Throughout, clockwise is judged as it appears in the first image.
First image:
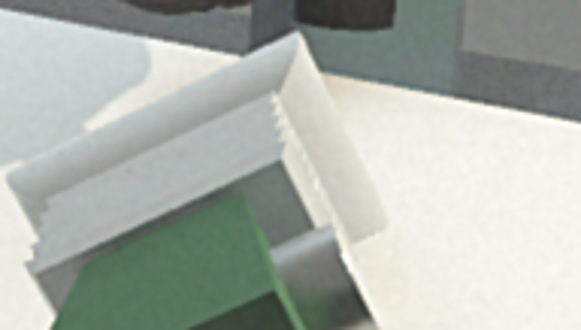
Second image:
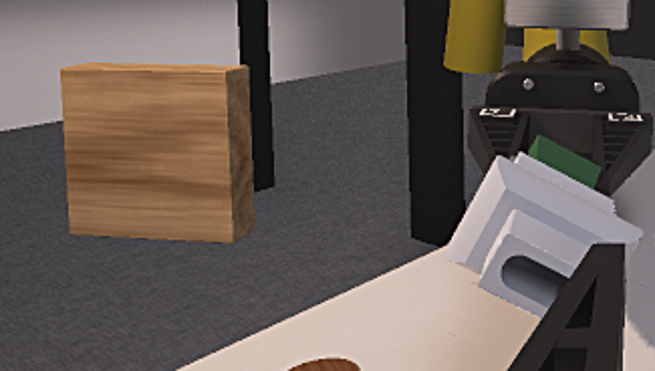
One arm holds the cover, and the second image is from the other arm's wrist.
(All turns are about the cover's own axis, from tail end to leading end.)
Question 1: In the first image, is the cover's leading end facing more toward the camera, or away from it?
away
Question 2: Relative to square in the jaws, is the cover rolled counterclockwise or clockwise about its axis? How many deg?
26° counterclockwise
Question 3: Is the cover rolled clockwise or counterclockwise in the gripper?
counterclockwise
